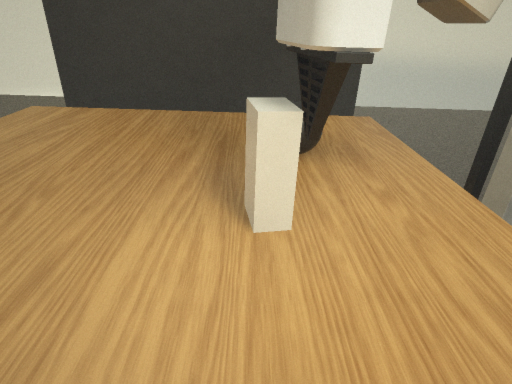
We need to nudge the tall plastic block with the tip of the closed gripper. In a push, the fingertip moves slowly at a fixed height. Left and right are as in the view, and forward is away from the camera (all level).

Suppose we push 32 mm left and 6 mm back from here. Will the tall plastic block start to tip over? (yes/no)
yes
